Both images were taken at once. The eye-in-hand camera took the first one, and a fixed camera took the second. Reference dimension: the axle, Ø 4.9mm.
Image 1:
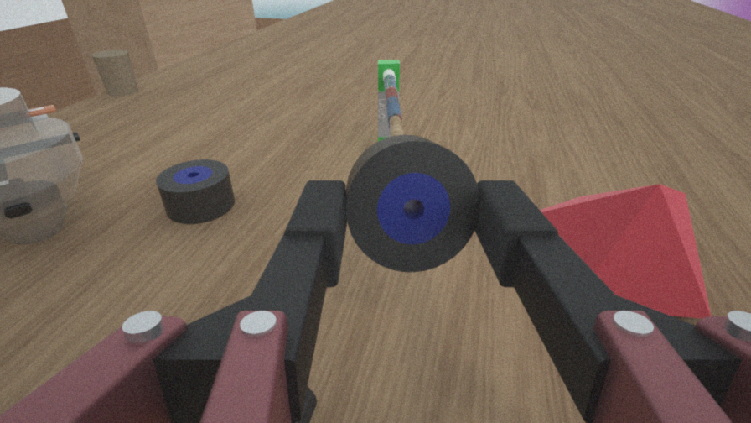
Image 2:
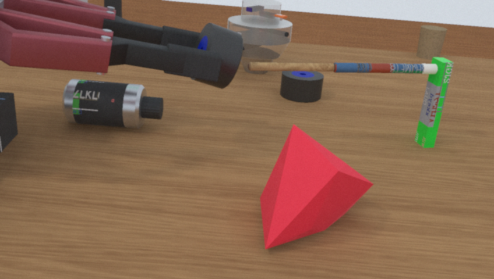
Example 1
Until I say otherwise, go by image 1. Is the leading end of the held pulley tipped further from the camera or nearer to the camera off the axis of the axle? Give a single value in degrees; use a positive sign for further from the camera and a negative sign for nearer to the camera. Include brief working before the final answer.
Leading end at (403, 193)
10 mm back along its center line: (408, 201)
If it were straight, that would be at (406, 211)
The difference has a component of 9.3 px nearer to the camera
At about 3.08 px/mm, that's 9.3 / 3.08 = 3.0 mm
Its tail end leans asin(3.0 / 10) = 17° that way, so its leading end points further from the camera
Answer: 17
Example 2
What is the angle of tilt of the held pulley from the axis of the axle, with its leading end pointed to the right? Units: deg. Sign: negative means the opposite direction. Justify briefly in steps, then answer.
Leading end at (403, 193)
10 mm back along its center line: (408, 201)
If it were straight, that would be at (406, 211)
The difference has a component of 3.9 px to the right
At about 3.69 px/mm, that's 3.9 / 3.69 = 1.1 mm
Its tail end leans asin(1.1 / 10) = 6° that way, so its leading end points to the left
Answer: -6
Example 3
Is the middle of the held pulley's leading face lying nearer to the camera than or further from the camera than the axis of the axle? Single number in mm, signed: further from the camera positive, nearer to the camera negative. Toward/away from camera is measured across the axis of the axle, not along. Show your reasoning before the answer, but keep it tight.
Image 1: leading end at (403, 193), axle at (403, 182)
Image 2: leading end at (230, 61), axle at (248, 66)
Let g be the gap along the axis, d the offset away from image 1's camera, and s the offset to the right in image 1
s ≈ -0.3 mm
In image 1 it looks 3.0 mm out along the axis: 0.5 g + 0.87 d = 3.0
In image 2 it looks 10.4 mm out along the axis: 0.97 g + 0.03 d - 0.22 s = 10.4
Solving: g = 10.7 mm, d = -2.7 mm
Answer: -2.7
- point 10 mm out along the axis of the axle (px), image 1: (405, 199)
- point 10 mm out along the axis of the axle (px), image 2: (231, 66)
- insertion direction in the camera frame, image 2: [0.97, -0.02, 0.22]
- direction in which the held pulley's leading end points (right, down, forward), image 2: [0.89, 0.25, 0.39]
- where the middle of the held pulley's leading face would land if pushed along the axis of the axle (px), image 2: (248, 61)
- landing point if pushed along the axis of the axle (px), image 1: (401, 175)
